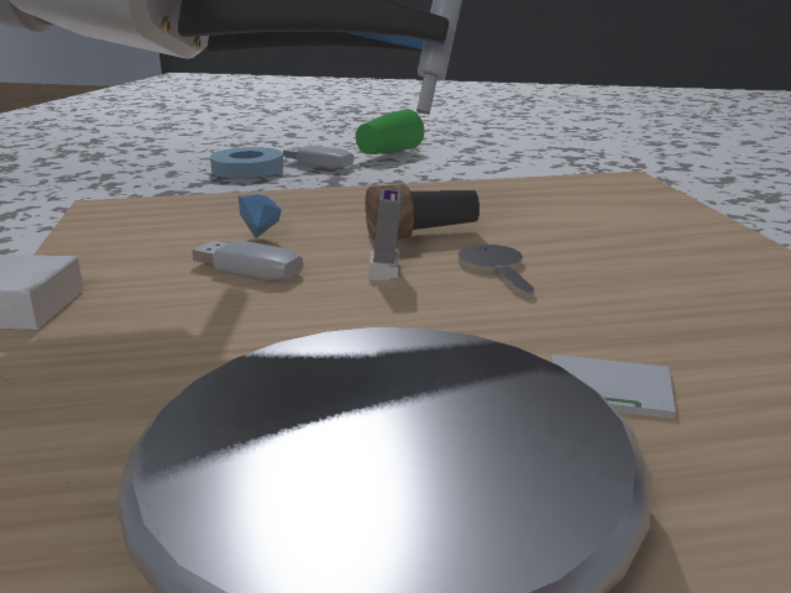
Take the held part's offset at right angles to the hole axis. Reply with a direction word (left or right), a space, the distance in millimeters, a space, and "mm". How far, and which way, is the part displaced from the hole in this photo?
right 8.0 mm
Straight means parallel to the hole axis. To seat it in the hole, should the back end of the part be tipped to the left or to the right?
left
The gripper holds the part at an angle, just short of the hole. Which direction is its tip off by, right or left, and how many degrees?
Left, 6.0 degrees
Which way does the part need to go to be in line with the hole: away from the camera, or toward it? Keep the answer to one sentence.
It needs to go away from the camera.
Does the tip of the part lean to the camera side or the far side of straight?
It leans to the camera side, by 14.0°.
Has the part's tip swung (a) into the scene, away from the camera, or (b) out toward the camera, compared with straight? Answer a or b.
b
